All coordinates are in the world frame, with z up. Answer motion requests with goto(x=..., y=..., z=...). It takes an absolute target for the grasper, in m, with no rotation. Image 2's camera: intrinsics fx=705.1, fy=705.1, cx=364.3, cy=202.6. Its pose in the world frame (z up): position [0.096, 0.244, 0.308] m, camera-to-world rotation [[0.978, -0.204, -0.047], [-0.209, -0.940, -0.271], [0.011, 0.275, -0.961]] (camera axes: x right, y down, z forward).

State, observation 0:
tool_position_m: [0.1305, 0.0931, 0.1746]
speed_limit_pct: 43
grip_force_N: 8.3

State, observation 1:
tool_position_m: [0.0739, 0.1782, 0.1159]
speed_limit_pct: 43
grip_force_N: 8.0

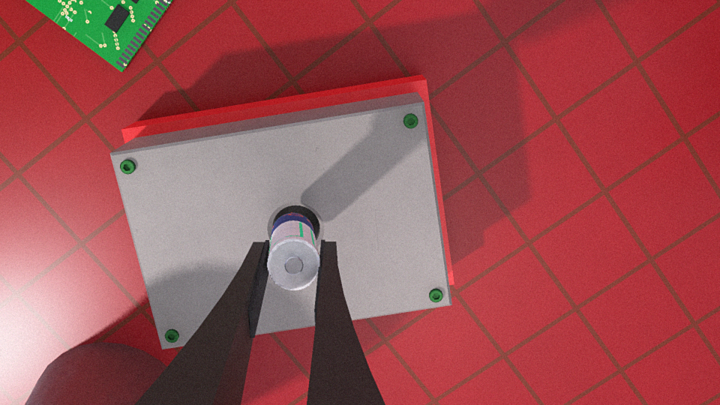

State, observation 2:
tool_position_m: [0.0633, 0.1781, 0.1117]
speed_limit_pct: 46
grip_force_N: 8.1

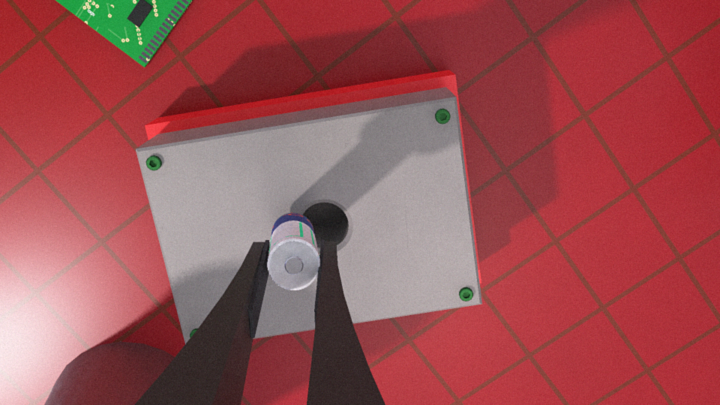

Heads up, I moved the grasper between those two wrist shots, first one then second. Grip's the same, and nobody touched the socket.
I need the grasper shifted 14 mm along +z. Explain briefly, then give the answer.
Now at [0.0633, 0.1781, 0.1117]
Move by [0.0000, 0.0000, 0.0140]
x: 0.0633 + 0.0000 = 0.0633
y: 0.1781 + 0.0000 = 0.1781
z: 0.1117 + 0.0140 = 0.1257
So: goto(x=0.0633, y=0.1781, z=0.1257)
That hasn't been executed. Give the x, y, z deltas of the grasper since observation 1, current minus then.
[-0.0106, -0.0001, -0.0042]
